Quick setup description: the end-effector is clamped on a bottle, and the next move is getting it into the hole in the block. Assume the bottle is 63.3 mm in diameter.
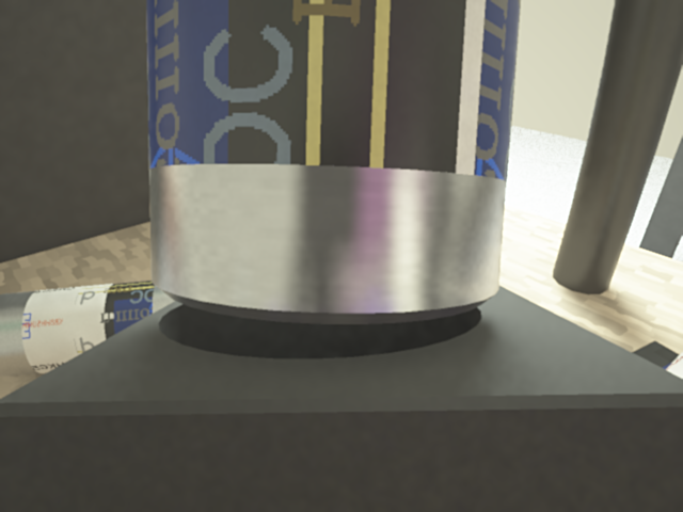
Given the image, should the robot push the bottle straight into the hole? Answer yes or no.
No. Tilt the bottle's back end 3° to the left, pivoting on its leading end. Shift the bottle 1 mm to the left and 9 mm away from the viewer. Then slide it straight in.
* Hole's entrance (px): (322, 307)
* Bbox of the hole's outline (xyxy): [158, 281, 480, 358]
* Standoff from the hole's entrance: 7 mm
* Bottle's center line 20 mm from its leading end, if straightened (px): (324, 179)
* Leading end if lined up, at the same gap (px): (321, 276)
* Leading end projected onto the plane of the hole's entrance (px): (327, 317)
